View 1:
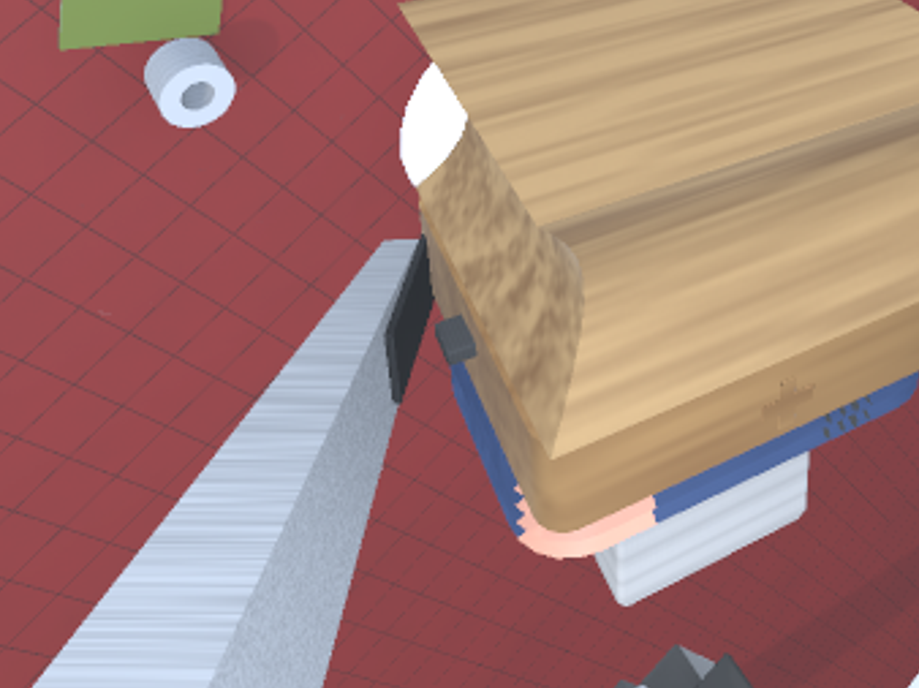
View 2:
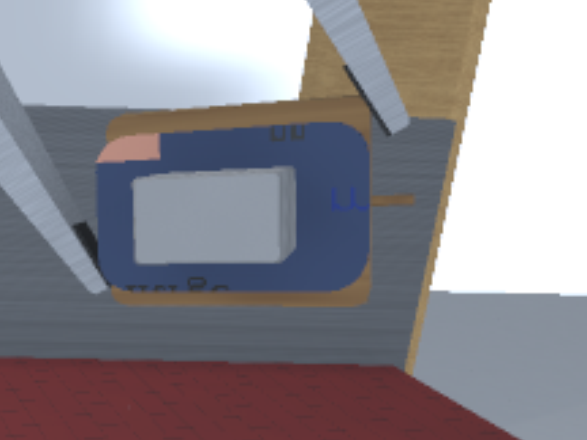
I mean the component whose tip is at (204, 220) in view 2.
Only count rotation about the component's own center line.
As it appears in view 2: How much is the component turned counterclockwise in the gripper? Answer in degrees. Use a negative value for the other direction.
-29

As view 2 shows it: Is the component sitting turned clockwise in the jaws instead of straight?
Yes
